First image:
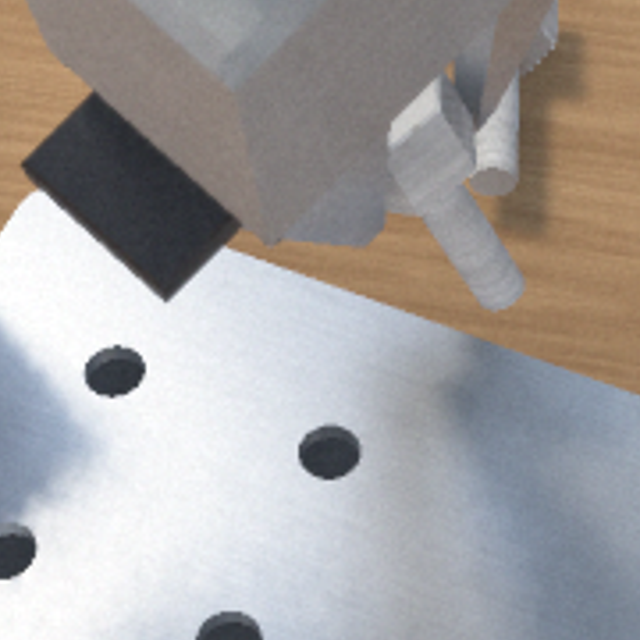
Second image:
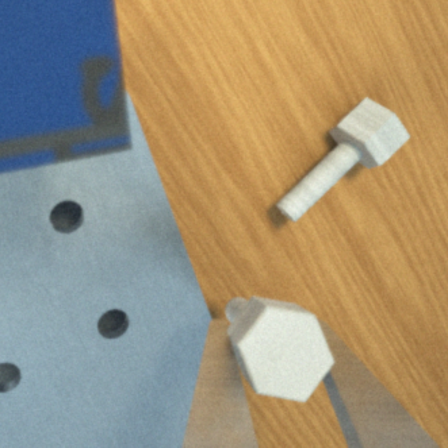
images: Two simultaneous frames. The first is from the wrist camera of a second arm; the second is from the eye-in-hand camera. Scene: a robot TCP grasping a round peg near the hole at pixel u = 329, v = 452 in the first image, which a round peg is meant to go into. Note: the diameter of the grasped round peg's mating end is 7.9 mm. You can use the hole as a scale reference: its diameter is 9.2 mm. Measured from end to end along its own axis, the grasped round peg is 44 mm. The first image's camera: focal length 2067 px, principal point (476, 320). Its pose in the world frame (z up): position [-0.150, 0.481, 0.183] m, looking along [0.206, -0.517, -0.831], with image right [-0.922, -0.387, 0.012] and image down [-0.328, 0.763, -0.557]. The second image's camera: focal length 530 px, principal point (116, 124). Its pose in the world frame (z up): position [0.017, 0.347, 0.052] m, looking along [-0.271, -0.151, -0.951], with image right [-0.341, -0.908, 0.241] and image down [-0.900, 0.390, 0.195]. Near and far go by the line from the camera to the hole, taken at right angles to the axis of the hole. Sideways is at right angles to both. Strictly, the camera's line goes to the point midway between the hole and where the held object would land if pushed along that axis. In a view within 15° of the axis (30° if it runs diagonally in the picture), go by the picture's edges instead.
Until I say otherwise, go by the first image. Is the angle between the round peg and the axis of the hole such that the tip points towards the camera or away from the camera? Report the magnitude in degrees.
Towards, 5 deg

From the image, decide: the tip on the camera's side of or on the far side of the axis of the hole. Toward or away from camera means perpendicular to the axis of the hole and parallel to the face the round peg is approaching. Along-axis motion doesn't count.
Far side

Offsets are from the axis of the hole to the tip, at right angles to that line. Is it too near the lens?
No

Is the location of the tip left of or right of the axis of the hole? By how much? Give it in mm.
Right, 26.1 mm

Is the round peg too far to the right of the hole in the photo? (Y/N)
Y

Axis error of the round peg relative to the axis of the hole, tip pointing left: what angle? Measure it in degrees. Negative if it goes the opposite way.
-24

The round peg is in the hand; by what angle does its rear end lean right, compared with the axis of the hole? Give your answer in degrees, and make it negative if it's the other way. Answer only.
-24

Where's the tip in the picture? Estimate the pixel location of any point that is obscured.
(501, 289)

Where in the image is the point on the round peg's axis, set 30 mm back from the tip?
(420, 167)

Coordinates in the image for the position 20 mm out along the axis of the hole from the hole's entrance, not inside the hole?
(322, 379)

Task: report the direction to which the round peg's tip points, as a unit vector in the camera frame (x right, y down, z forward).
[0.39, 0.57, 0.73]

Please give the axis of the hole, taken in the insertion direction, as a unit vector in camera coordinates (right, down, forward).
[-0.01, 0.56, 0.83]

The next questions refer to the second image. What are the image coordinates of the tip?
(238, 310)

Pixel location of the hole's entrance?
(113, 324)

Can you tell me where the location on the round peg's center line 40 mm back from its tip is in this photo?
(280, 348)

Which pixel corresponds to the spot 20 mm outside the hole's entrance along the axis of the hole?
(132, 369)

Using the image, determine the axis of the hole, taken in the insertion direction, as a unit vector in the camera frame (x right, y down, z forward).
[-0.24, -0.19, 0.95]

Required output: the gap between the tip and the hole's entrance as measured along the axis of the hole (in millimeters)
2.8 mm

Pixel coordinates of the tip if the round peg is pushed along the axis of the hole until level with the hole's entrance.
(234, 305)

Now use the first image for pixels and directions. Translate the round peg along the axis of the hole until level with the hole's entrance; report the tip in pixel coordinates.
(500, 299)
